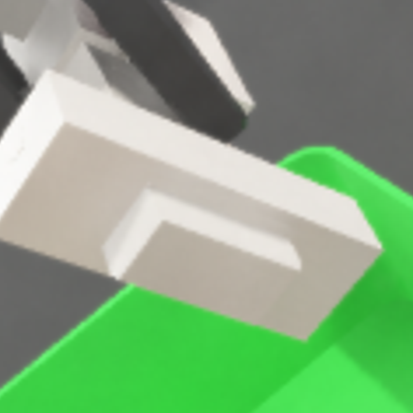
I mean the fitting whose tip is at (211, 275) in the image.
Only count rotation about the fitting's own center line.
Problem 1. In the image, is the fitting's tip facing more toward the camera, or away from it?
Toward

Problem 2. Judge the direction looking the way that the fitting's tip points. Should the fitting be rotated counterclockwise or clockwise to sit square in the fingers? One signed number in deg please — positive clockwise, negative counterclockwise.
-16

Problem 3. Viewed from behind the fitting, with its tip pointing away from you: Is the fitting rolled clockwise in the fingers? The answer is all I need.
Yes

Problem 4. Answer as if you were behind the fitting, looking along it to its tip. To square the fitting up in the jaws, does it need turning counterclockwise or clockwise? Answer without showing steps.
Counterclockwise

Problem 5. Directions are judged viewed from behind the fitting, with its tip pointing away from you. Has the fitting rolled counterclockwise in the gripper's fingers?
No
